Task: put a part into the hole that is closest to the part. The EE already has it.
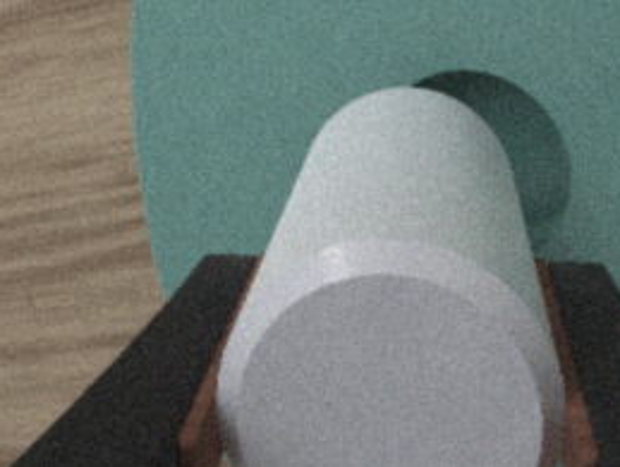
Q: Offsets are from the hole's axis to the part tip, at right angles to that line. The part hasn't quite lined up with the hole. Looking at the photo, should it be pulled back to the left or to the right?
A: It should be pulled back to the right.

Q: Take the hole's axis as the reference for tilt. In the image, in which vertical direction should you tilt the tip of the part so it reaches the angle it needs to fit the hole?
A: Up

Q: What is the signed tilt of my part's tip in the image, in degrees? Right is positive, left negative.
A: -17°
